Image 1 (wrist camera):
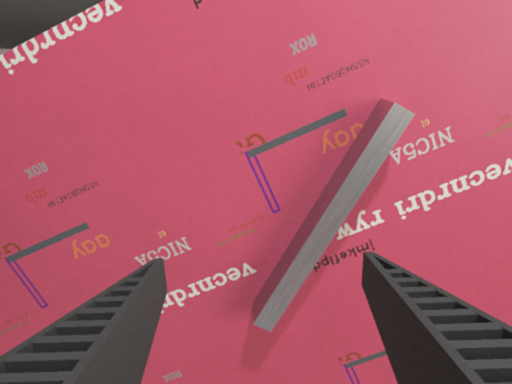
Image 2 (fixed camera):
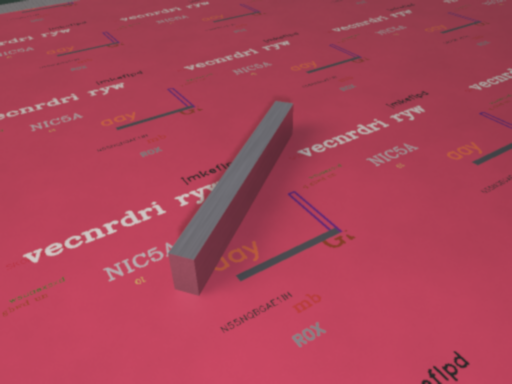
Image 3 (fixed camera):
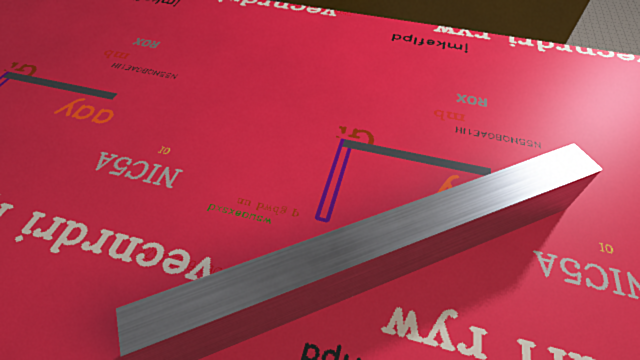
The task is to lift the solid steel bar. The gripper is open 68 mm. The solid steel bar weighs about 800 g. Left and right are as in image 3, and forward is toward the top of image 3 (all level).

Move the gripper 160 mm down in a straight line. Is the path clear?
Yes
